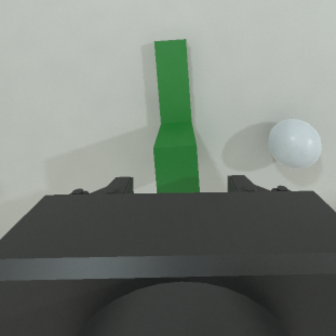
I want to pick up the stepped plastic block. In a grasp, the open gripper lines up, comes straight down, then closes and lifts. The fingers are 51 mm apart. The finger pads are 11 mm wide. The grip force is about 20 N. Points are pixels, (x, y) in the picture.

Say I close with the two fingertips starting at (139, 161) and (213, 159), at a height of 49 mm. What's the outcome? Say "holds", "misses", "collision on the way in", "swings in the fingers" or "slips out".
holds
